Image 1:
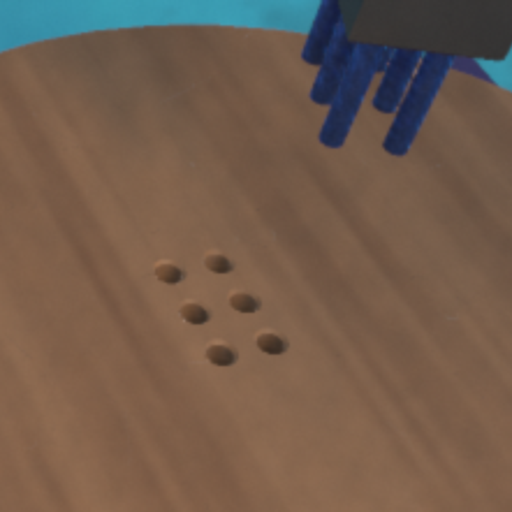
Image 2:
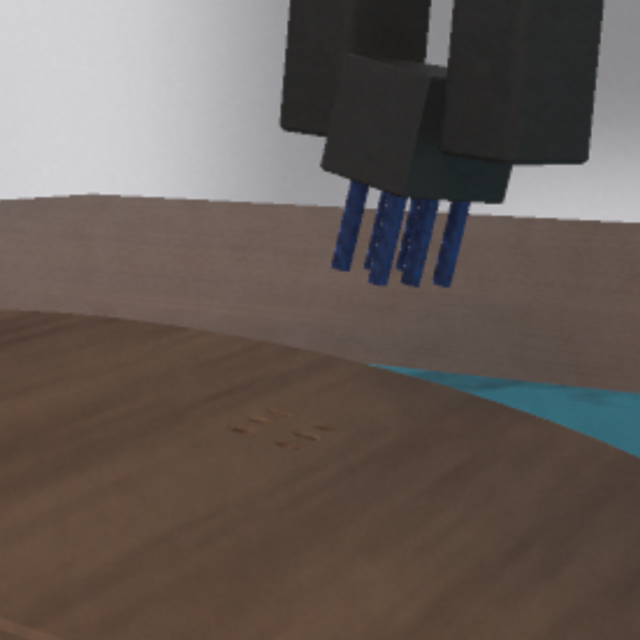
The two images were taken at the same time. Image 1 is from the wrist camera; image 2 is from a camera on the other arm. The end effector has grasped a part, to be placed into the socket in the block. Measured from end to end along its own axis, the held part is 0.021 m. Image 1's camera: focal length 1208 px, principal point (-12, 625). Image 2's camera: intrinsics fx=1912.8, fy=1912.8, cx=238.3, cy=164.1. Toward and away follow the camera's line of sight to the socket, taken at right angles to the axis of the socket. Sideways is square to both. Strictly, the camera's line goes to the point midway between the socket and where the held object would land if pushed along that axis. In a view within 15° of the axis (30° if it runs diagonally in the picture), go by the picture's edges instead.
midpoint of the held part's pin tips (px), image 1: (352, 101)
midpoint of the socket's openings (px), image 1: (219, 305)
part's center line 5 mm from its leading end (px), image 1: (378, 42)
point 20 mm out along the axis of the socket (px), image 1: (295, 107)
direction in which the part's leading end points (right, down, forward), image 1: [-0.13, 0.52, 0.85]
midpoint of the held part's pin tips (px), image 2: (391, 276)
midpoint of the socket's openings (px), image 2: (283, 428)
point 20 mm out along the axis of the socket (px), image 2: (324, 241)
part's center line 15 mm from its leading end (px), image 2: (424, 134)
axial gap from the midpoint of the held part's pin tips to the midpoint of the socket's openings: 18.0 mm
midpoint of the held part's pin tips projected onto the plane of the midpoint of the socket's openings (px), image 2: (353, 444)
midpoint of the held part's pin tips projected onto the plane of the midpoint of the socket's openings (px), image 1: (278, 275)

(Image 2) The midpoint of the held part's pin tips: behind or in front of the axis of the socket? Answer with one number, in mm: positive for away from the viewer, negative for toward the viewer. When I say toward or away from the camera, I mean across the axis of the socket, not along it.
-0.3

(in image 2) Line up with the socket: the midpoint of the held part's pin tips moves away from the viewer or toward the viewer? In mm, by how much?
0.3 mm away

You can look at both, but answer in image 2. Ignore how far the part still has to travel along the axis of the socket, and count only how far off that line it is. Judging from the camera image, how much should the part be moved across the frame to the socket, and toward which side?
7.4 mm toward the left

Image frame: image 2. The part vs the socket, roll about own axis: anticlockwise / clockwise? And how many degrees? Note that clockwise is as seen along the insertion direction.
22 degrees clockwise

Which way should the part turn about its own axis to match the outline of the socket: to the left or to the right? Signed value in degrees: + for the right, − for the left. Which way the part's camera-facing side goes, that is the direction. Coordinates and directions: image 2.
22

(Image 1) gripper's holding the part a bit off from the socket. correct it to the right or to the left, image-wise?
to the left

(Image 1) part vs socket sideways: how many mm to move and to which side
3.9 mm, left
